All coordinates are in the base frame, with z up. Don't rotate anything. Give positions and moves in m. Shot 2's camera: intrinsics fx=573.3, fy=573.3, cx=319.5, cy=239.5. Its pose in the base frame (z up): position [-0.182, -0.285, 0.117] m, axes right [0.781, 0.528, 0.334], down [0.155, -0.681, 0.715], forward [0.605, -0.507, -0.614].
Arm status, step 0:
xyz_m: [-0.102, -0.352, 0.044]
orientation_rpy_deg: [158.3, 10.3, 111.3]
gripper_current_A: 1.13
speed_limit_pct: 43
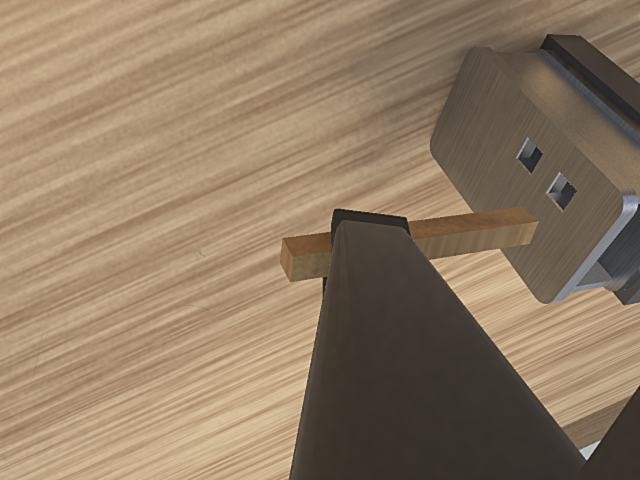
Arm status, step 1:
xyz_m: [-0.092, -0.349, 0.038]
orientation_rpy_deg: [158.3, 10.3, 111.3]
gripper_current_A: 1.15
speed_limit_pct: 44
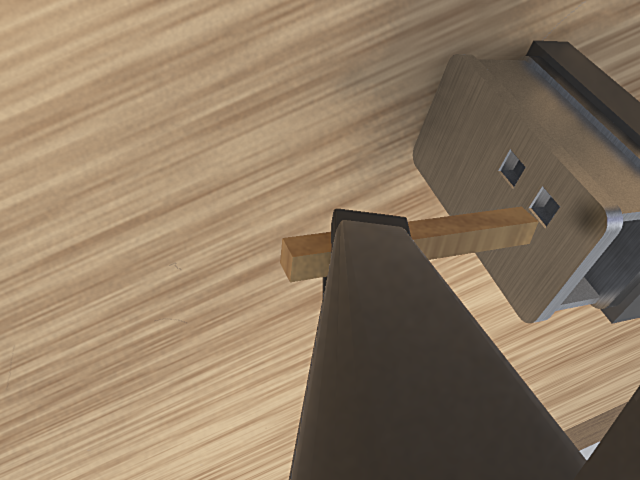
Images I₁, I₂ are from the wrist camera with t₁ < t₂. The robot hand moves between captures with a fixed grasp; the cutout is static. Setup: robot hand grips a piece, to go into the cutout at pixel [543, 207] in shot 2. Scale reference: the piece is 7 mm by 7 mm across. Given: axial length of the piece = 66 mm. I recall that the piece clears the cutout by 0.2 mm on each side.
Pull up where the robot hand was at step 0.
[-0.102, -0.352, 0.044]
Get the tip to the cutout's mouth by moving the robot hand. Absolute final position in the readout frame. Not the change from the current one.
[-0.082, -0.345, 0.032]
